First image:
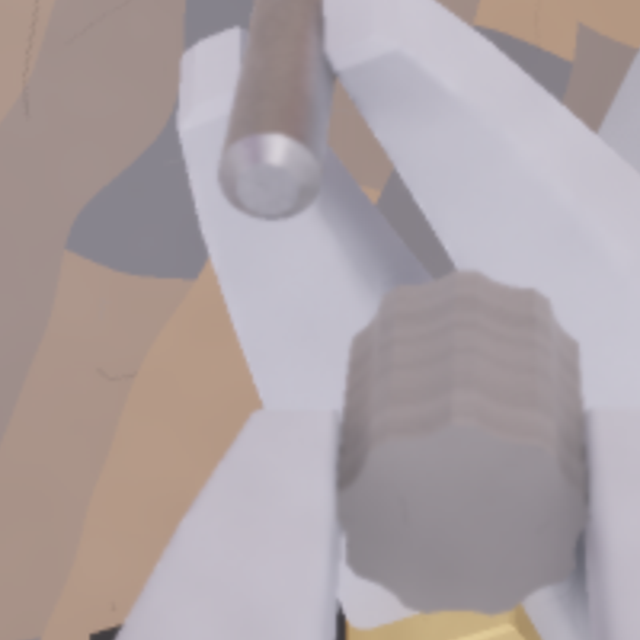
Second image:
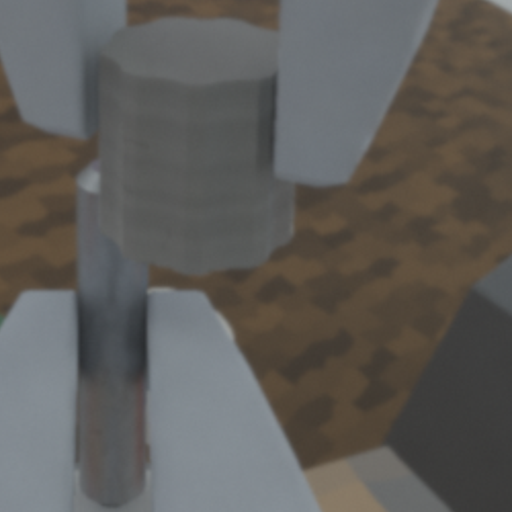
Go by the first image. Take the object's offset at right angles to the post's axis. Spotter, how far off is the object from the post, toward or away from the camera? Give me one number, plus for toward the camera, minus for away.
-12 mm
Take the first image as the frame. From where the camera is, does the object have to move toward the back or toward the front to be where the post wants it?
front
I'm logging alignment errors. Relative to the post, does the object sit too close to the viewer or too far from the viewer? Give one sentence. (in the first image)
It sits too far from the viewer.
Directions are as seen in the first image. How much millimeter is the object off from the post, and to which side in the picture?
15 mm to the right
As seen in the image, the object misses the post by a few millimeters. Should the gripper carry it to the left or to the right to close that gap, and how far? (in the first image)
To the left, 15 mm
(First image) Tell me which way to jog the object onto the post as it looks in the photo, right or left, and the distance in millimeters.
Left, 15 millimeters
